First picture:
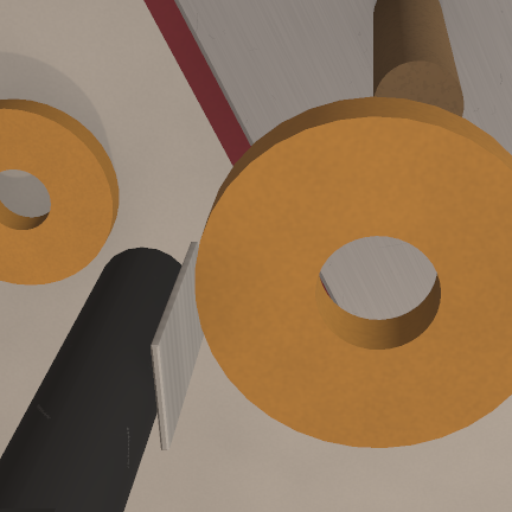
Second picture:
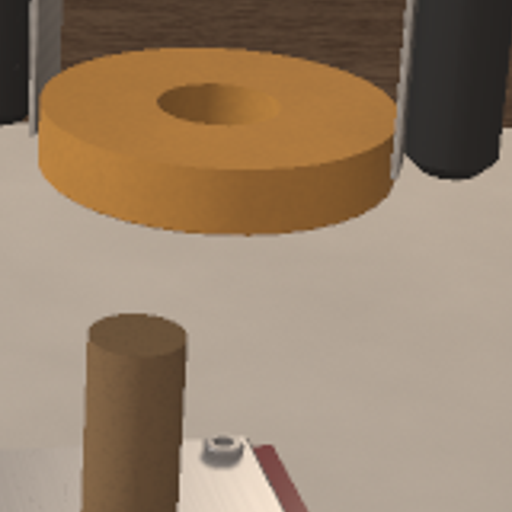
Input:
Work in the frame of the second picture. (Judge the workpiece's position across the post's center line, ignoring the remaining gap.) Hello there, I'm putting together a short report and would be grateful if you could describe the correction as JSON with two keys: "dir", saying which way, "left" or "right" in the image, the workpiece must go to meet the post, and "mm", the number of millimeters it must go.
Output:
{"dir": "left", "mm": 8.2}

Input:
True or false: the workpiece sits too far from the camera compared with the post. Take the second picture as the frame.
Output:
True

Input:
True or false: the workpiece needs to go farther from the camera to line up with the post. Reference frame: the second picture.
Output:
False

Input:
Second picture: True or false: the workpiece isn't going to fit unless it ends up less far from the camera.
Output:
True
